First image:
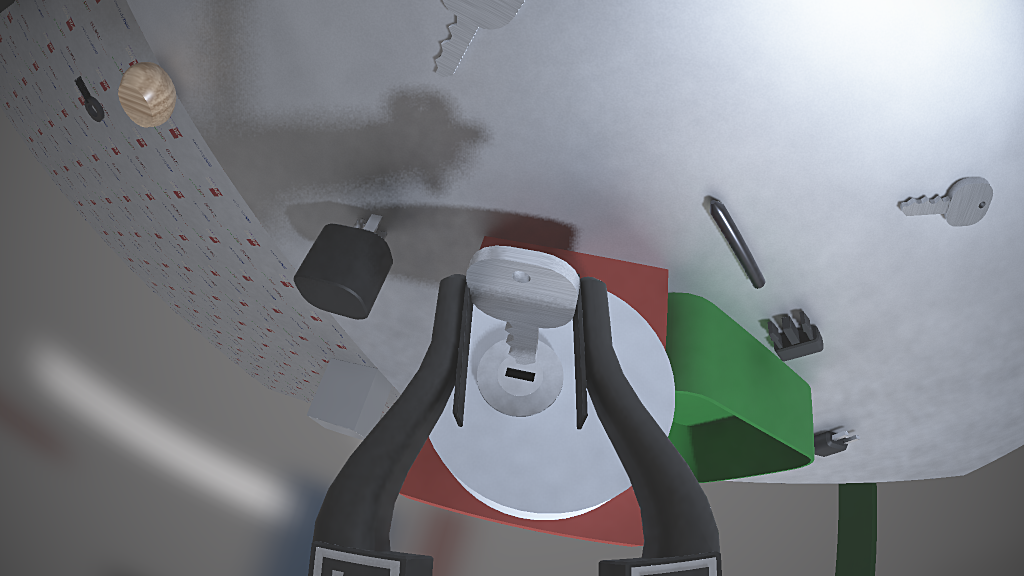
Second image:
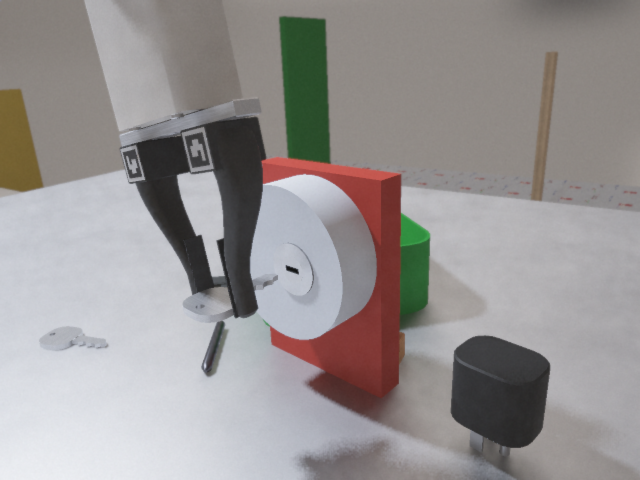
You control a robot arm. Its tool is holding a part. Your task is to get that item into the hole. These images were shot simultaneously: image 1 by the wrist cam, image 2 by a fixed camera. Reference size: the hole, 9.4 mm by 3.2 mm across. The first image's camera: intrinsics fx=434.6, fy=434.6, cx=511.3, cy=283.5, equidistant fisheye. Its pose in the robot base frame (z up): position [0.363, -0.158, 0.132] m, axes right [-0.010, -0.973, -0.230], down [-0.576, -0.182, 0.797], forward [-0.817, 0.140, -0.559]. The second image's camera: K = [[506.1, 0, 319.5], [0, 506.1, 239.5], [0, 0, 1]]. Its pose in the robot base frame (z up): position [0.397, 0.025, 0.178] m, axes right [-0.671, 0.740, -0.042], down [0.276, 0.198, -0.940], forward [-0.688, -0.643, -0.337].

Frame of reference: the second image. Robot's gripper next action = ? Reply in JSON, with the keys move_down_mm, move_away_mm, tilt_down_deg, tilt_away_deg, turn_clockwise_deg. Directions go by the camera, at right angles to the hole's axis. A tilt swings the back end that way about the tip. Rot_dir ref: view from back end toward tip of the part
{"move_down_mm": 0.1, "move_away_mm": -0.1, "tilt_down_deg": 0, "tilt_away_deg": 0, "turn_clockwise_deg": 0}
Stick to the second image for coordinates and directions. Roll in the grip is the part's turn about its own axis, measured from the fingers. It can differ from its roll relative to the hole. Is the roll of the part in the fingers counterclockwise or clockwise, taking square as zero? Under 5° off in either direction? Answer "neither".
Clockwise
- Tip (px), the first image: (521, 360)
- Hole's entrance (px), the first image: (520, 374)
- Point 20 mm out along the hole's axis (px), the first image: (520, 346)
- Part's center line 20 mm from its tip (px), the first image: (521, 327)
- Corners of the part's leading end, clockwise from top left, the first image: (517, 355), (526, 357), (524, 365), (515, 363)
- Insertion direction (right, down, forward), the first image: [0.01, 0.58, 0.82]
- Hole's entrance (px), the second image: (292, 269)
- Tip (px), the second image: (276, 276)
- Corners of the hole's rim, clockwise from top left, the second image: (285, 264), (298, 269), (299, 274), (286, 270)
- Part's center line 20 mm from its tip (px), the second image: (244, 290)
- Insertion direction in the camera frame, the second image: [0.67, -0.28, 0.69]
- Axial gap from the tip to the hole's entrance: 11.0 mm
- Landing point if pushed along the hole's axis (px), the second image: (291, 269)
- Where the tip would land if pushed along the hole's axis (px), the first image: (520, 374)
